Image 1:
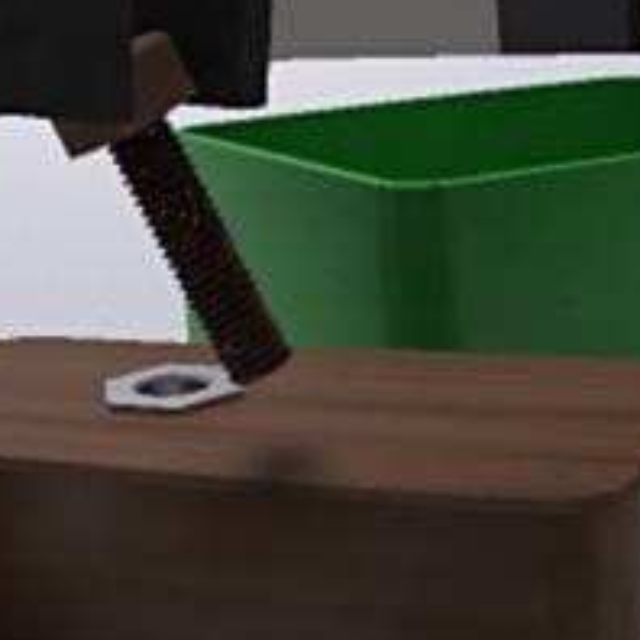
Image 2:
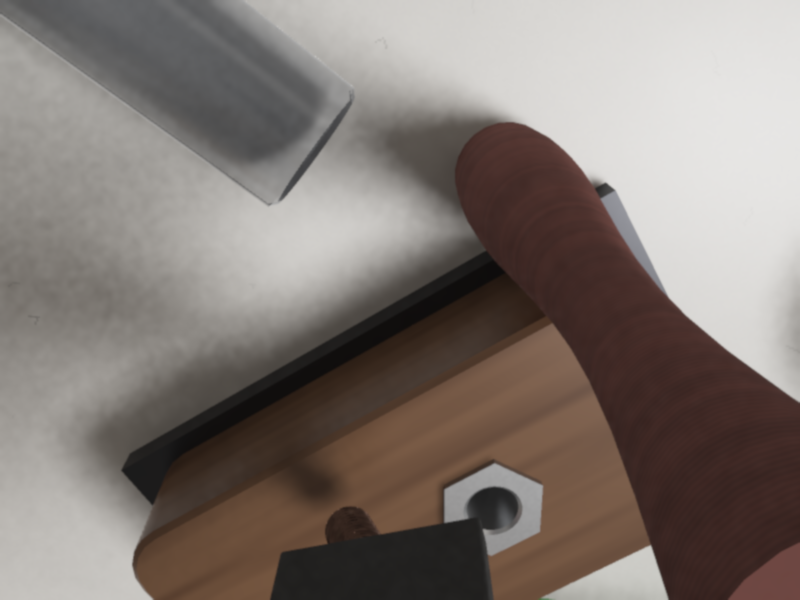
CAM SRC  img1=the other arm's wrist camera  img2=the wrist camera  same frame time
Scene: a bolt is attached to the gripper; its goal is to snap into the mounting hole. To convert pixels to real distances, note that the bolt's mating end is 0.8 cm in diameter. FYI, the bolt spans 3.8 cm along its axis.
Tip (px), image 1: x=262, y=367
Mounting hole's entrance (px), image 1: x=172, y=384
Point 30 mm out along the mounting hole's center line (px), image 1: x=150, y=147
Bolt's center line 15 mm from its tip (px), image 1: x=199, y=249
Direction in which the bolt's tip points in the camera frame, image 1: [0.45, 0.86, 0.24]
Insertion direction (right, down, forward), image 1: [0.08, 0.97, 0.21]
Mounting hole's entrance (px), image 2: x=493, y=510
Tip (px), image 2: x=348, y=529
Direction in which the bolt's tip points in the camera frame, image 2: [-0.23, -0.04, 0.97]
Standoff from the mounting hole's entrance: 8 mm
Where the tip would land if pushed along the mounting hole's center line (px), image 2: x=349, y=500
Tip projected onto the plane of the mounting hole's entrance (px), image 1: x=267, y=433
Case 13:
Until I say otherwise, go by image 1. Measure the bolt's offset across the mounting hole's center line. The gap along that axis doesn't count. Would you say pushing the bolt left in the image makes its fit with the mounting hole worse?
No
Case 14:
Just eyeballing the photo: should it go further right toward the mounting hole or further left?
It should go further left.
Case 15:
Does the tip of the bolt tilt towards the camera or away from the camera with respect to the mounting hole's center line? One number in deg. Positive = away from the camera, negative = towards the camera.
+1
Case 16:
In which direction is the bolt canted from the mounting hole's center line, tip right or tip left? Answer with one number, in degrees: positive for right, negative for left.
+23
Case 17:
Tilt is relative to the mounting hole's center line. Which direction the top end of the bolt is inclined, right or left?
It is inclined to the left.
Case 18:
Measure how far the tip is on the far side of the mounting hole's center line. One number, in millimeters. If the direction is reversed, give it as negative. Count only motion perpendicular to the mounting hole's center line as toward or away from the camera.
-22
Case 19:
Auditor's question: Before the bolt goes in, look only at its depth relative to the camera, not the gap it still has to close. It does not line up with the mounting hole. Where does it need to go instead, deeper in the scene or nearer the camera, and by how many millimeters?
Deeper in the scene, 22 mm
